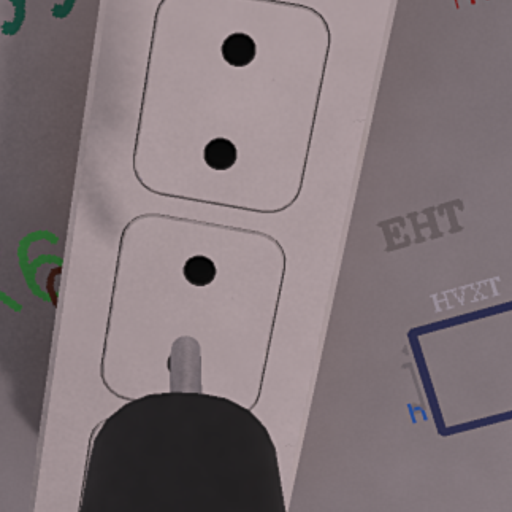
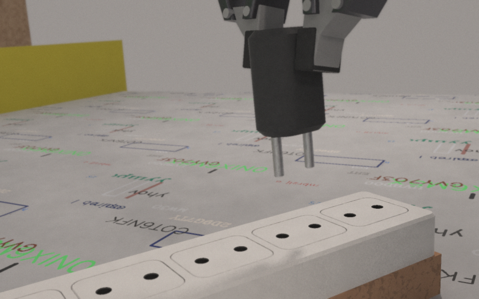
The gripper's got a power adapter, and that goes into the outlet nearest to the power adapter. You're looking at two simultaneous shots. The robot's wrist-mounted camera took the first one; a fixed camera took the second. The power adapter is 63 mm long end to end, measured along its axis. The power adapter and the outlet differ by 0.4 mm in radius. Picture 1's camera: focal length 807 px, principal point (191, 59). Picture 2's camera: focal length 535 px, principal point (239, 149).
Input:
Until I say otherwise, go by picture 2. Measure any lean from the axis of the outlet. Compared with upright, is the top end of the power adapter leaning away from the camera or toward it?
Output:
away
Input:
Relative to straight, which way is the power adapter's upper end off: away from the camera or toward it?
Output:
Its upper end is off away from the camera.
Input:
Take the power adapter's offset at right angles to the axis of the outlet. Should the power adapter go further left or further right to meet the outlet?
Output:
right
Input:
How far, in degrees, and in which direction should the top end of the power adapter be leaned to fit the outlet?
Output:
3° to the right
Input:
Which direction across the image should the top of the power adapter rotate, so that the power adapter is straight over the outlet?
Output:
Right
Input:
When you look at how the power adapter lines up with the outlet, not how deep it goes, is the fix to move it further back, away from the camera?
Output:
Yes
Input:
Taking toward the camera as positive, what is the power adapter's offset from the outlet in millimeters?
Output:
1 mm
